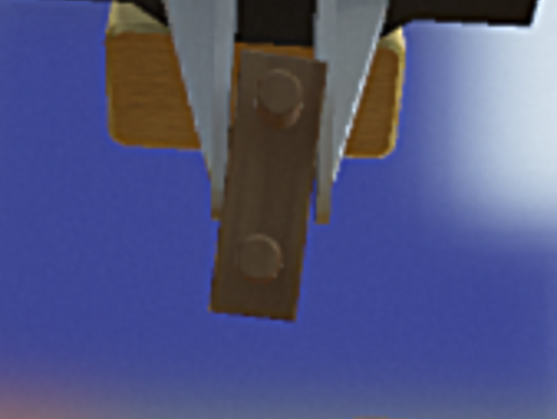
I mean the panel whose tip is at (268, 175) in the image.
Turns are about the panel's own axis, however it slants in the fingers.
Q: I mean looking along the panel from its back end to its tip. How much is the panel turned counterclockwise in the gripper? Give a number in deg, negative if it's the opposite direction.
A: 5.3
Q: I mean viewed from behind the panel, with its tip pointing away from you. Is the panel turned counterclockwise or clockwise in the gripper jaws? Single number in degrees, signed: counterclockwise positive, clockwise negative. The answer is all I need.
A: 5.3
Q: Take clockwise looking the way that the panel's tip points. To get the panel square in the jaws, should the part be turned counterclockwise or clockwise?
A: clockwise
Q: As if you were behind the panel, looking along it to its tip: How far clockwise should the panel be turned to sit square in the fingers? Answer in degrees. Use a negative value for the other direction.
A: 5.3
